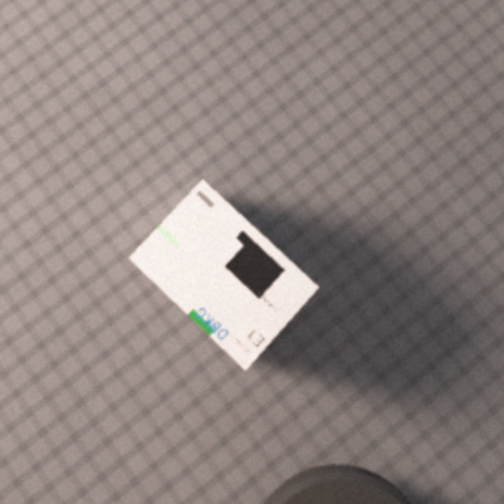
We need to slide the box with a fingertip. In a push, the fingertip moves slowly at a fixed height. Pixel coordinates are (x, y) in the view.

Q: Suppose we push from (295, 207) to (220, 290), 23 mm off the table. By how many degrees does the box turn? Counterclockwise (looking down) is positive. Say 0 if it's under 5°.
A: -24
